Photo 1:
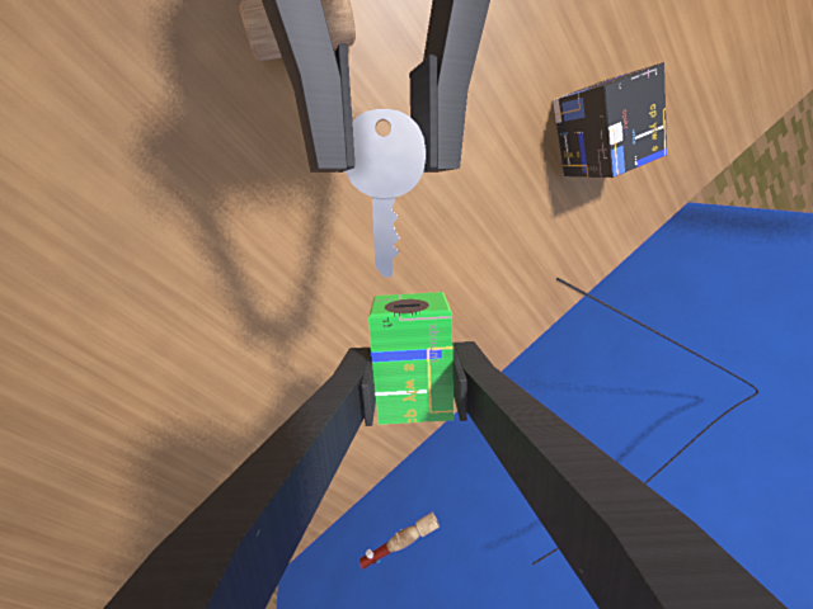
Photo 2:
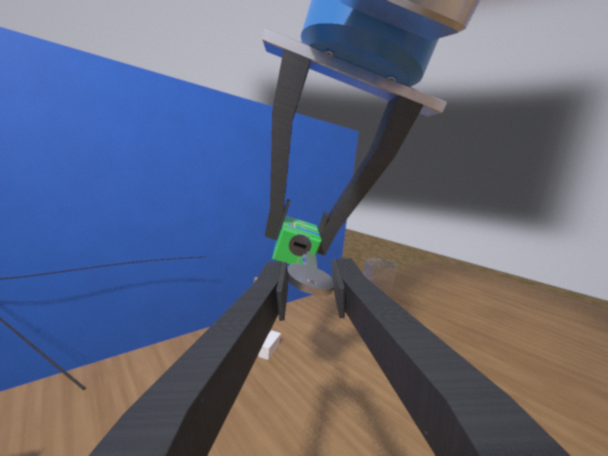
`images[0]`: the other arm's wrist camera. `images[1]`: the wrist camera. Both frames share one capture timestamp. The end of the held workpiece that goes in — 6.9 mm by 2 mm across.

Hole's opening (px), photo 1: [406, 305]
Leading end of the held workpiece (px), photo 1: [388, 276]
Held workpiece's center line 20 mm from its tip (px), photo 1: [385, 202]
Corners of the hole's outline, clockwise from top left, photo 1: [393, 305], [419, 303], [419, 306], [393, 308]
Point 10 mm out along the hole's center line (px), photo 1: [404, 271]
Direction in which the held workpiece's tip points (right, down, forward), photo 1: [0.02, 0.95, 0.31]
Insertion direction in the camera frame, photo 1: [0.06, 0.95, 0.31]
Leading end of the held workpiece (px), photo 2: [308, 253]
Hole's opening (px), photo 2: [300, 245]
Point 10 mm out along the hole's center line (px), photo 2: [300, 251]
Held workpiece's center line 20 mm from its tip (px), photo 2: [309, 268]
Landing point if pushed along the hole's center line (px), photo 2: [307, 248]
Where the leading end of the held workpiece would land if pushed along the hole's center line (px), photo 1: [390, 306]

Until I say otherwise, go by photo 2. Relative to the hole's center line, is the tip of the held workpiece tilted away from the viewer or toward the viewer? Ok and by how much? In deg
Away, 1 deg

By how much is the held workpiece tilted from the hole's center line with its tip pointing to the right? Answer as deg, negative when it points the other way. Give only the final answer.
2

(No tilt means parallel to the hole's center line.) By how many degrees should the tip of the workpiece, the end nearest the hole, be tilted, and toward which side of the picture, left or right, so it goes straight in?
2° to the left

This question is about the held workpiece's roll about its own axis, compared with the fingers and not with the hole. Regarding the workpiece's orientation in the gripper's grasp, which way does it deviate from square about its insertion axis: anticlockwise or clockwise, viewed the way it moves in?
Clockwise

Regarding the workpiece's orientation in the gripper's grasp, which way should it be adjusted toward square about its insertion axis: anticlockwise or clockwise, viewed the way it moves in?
Anticlockwise

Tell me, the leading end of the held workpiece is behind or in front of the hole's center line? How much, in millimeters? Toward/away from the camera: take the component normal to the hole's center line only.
Behind, 2.0 mm

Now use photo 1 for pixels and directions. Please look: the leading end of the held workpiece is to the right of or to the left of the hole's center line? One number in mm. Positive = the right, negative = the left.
-4.7

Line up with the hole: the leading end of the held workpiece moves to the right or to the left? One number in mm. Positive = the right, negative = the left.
4.7
